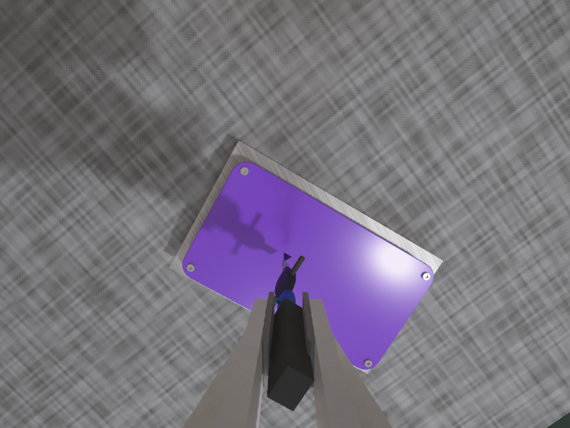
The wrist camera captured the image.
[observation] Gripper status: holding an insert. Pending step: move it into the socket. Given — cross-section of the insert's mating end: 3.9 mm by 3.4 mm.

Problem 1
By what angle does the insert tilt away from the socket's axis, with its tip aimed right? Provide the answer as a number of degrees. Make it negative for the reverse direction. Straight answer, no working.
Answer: 0
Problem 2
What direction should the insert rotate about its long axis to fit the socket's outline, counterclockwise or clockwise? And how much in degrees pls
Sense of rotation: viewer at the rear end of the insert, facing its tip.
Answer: Hard to tell from this view: probably between 12 degrees clockwise and 20 degrees counterclockwise. A closer look or another angle would help.
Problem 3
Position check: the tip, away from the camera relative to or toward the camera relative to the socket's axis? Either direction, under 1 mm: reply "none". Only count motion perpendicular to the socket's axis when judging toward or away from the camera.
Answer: none
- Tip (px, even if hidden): [284, 263]
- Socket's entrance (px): [286, 256]
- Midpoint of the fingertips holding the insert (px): [288, 310]
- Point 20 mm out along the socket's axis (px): [287, 271]
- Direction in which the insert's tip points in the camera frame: [-0.01, -0.13, 0.99]
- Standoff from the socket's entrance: 10 mm
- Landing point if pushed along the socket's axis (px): [284, 257]
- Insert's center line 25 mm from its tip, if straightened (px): [285, 285]
